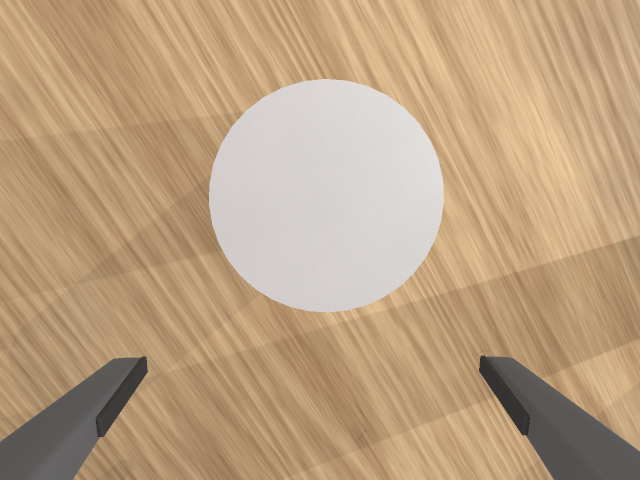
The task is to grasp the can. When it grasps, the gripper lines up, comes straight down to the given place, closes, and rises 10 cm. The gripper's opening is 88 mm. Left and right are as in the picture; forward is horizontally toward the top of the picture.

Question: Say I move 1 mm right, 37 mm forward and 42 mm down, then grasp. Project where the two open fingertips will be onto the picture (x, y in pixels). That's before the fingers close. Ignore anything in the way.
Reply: (185, 199) and (447, 200)

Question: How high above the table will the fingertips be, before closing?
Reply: 97 mm

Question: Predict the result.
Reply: It's held firmly, and lifts cleanly.

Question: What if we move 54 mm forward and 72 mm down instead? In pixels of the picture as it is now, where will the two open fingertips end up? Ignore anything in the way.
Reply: (200, 144) and (426, 145)

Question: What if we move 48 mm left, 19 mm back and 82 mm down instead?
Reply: (108, 310) and (306, 310)

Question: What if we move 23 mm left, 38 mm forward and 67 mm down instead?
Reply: (139, 187) and (367, 187)

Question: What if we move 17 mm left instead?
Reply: (84, 364) and (417, 363)

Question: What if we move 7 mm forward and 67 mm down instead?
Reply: (204, 266) and (423, 266)

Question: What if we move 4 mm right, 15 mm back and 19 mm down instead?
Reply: (187, 377) and (467, 376)

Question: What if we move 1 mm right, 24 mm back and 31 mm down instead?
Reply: (188, 382) and (444, 381)
